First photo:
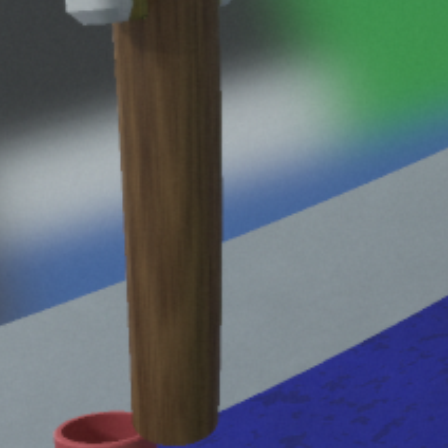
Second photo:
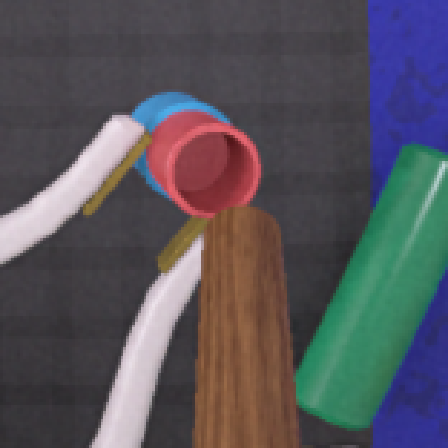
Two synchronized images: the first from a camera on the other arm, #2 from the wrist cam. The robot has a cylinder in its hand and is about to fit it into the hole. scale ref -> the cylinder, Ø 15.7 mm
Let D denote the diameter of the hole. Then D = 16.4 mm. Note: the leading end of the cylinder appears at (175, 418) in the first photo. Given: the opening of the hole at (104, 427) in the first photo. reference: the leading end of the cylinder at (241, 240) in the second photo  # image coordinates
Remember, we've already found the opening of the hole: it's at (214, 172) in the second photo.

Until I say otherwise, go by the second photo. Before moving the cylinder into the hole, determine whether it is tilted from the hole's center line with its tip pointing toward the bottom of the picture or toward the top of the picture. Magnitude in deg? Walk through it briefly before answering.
Tip at (241, 240)
50 mm back along its center line: (245, 385)
If it were straight, that would be at (314, 308)
The difference has a component of 77.7 px toward the bottom of the picture
At about 5.9 px/mm, that's 77.7 / 5.9 = 13.2 mm
Its tail end leans asin(13.2 / 50) = 15° that way, so its tip points toward the top of the picture
Final answer: 15° up

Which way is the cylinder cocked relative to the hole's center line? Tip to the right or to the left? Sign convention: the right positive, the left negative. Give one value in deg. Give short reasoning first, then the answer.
Tip at (241, 240)
50 mm back along its center line: (245, 385)
If it were straight, that would be at (314, 308)
The difference has a component of 62.7 px to the left
At about 6.16 px/mm, that's 62.7 / 6.16 = 10.2 mm
Its tail end leans asin(10.2 / 50) = 12° that way, so its tip points to the right
Final answer: 12

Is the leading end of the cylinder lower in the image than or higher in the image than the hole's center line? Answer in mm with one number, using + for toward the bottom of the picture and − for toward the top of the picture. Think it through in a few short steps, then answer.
Tip at (241, 240), hole at (214, 172)
Gap along the axis ≈ 2.7 mm
Pushed straight in, it lands at (238, 237)
Its miss has a component of 66.1 px toward the bottom of the picture
Scale that way ≈ 4.9 px/mm
Offset = 66.1 / 4.9 = 13.5 mm
Final answer: 13.5

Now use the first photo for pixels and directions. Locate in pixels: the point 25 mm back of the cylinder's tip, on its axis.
(174, 301)

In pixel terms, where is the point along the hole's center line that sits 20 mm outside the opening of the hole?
(94, 326)

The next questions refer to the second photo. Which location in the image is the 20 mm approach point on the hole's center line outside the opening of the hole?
(236, 190)

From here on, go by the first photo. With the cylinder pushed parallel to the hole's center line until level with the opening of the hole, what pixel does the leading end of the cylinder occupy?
(176, 432)

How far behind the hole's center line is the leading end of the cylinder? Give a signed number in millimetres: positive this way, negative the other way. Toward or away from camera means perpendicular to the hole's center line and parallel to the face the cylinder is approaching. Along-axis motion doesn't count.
-6.0

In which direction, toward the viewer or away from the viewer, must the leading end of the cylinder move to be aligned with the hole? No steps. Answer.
Away
